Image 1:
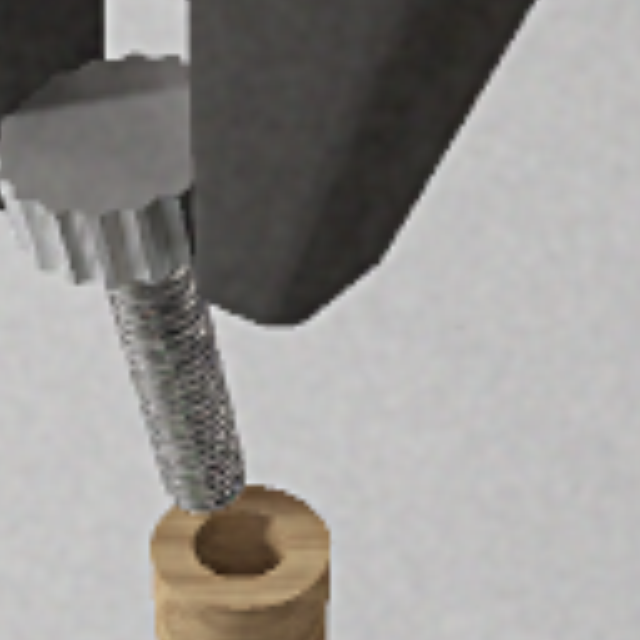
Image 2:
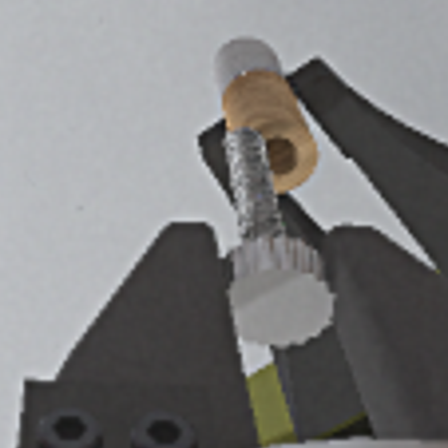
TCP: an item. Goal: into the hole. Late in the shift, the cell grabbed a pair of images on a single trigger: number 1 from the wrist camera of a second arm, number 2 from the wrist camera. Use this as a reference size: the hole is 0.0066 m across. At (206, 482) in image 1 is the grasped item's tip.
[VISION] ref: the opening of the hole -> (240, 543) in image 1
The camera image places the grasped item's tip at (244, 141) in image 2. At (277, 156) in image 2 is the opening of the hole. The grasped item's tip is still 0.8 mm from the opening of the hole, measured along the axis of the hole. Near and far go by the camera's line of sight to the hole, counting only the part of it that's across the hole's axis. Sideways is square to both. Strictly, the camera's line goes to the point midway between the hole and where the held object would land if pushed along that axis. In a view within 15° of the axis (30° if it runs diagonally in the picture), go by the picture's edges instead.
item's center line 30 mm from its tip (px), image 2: (274, 295)

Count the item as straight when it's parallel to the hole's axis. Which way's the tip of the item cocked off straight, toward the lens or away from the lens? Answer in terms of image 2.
Toward

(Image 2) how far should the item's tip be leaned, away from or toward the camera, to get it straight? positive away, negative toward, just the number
+12°
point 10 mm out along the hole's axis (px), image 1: (239, 431)

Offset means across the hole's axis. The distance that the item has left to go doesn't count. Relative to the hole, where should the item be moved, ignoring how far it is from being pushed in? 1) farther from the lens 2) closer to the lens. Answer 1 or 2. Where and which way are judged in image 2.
1
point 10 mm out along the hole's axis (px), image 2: (289, 189)
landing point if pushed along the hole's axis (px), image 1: (206, 490)
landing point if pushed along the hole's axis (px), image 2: (243, 139)

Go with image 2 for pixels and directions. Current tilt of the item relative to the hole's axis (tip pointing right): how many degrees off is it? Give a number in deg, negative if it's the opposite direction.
4

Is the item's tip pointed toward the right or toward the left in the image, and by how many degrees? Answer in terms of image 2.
Toward the right, 4°
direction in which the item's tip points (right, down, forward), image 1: [0.15, 0.72, 0.68]
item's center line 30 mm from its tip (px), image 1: (122, 158)
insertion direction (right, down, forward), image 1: [0.01, 0.84, 0.55]

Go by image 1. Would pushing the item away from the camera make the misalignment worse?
Yes
